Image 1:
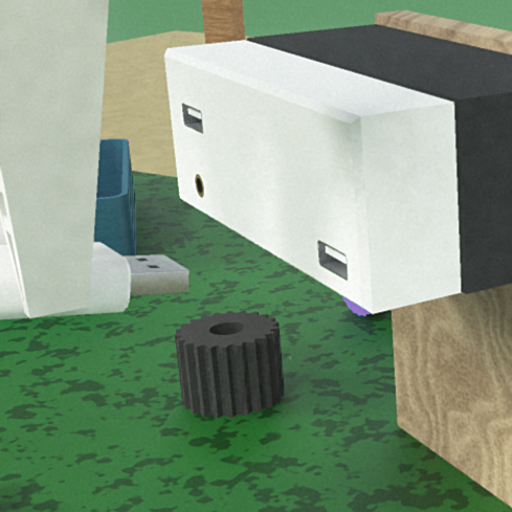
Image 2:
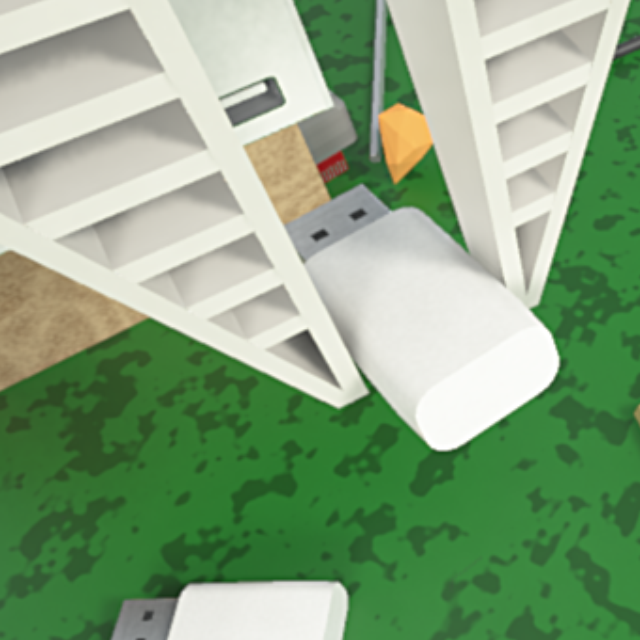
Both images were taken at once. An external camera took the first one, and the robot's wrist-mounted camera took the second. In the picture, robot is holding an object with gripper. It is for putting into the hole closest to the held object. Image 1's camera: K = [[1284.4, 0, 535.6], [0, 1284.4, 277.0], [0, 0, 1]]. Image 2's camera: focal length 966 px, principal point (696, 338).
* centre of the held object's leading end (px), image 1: (176, 273)
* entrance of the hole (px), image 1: (332, 260)
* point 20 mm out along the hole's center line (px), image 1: (239, 279)
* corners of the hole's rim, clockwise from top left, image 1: (318, 240), (346, 255), (347, 279), (319, 264)
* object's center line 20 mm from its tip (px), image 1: (69, 278)
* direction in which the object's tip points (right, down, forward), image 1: [0.78, -0.05, 0.63]
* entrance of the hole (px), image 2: (238, 107)
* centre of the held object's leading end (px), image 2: (326, 218)
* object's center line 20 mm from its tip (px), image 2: (398, 293)
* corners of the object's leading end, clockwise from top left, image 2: (276, 227), (361, 183), (373, 209), (291, 254)
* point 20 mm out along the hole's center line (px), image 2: (295, 185)
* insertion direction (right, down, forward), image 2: [-0.61, -0.65, 0.46]
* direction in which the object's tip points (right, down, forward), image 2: [-0.64, -0.51, 0.57]
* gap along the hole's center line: 32 mm
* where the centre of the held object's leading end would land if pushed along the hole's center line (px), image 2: (229, 85)
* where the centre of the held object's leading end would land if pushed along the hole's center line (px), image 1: (331, 241)
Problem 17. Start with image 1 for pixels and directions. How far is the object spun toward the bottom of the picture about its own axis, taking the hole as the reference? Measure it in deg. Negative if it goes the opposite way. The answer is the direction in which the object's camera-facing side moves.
0.0
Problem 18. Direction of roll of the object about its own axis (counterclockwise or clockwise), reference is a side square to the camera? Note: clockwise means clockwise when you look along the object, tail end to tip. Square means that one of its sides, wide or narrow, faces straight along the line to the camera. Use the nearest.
clockwise
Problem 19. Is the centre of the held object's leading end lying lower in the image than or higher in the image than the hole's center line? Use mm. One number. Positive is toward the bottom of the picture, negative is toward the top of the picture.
-4
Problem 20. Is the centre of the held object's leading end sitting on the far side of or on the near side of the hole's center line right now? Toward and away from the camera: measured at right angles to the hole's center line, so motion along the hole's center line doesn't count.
near side
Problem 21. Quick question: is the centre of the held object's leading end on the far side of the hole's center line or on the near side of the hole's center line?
near side
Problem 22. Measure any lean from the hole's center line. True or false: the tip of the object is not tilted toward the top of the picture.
True
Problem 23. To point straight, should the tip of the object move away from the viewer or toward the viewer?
toward
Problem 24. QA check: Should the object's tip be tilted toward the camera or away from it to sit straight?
The tip should be tilted 6.4° toward the camera.
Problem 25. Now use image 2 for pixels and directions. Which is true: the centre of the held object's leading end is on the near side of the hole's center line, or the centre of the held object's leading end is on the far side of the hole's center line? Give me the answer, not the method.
near side
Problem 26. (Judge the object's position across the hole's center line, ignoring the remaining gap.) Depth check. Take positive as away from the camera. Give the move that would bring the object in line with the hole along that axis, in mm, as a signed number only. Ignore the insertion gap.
+4
